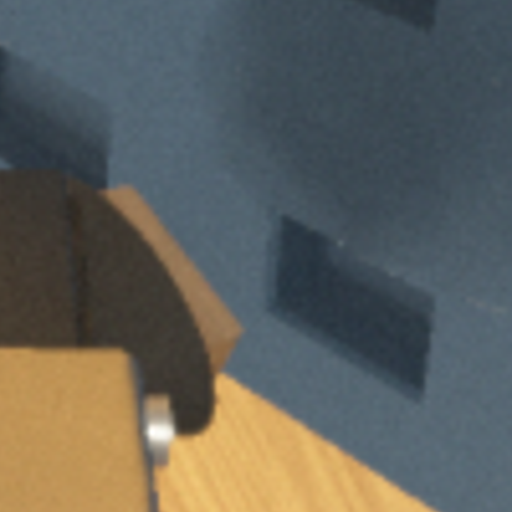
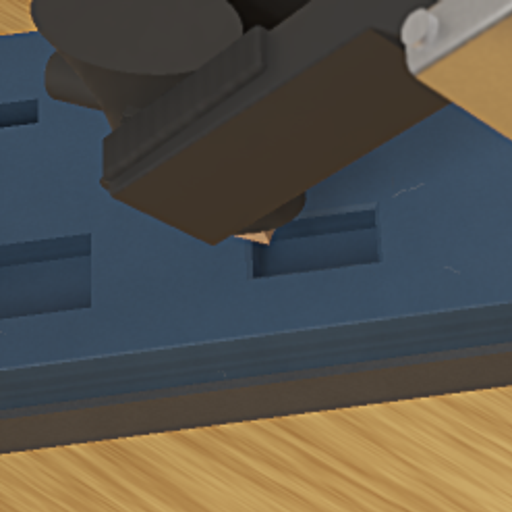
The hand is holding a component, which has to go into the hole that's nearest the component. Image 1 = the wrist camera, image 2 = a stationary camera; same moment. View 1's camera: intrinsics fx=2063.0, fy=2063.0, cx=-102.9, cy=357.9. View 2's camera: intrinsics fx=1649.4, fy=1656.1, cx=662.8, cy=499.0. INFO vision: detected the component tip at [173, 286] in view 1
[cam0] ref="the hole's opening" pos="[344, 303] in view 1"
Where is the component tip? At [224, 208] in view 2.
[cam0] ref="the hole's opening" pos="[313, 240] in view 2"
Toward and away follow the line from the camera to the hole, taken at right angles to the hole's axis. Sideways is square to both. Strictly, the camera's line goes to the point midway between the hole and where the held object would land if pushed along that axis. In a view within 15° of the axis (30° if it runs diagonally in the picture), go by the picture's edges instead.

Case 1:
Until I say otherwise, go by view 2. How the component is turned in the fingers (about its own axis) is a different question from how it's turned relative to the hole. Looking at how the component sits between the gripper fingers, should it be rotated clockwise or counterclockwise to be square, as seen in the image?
Counterclockwise
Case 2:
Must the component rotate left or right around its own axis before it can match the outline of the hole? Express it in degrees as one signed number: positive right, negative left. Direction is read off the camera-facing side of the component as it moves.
25
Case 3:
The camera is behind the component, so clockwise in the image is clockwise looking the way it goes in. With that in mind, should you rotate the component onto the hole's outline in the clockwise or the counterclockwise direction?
Rotate it in the counterclockwise direction.
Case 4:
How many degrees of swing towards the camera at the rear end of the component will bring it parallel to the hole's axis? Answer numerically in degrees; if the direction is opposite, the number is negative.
2
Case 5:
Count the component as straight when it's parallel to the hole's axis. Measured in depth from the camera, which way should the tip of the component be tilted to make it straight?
Away from the camera
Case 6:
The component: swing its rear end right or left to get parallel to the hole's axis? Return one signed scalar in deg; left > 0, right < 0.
1
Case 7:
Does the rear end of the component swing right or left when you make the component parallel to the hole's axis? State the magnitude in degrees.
Left, 1°
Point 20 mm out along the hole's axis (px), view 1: [185, 364]
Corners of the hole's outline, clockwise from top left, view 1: [275, 215], [428, 300], [417, 395], [268, 305]
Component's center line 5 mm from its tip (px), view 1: [133, 299]
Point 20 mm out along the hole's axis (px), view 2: [283, 173]
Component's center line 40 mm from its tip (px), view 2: [146, 42]
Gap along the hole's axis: 12 mm
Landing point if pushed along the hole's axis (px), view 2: [244, 247]
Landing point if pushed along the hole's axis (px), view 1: [265, 253]
